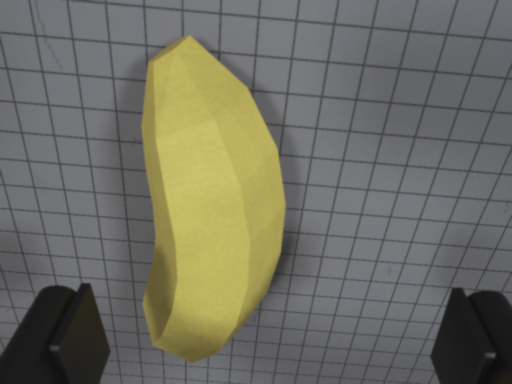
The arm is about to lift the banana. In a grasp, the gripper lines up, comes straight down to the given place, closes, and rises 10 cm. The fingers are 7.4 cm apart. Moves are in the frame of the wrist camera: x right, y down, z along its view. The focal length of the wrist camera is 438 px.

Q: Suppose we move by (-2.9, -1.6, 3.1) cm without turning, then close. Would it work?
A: Yes
